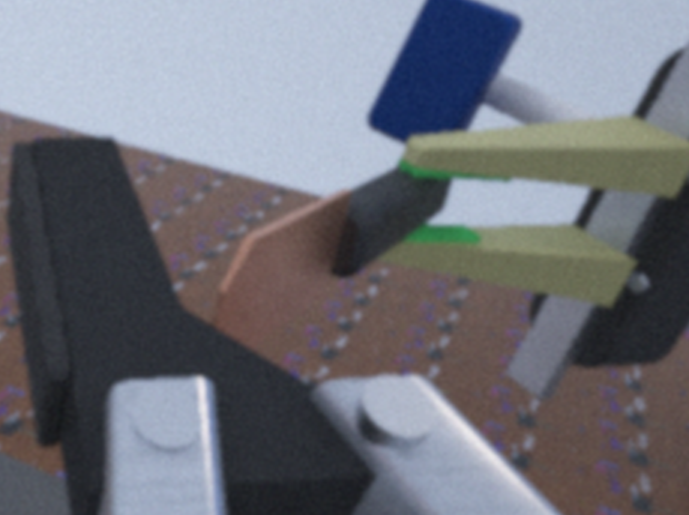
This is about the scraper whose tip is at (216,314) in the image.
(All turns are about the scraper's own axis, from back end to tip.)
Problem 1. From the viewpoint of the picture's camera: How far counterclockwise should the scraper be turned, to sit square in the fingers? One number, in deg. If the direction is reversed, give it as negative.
-9
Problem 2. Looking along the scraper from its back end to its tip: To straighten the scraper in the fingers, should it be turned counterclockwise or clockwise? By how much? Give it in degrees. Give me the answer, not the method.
9° counterclockwise
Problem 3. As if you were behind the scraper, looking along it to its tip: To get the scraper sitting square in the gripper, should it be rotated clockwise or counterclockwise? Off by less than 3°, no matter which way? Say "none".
Counterclockwise
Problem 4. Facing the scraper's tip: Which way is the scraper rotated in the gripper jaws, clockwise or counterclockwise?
Counterclockwise
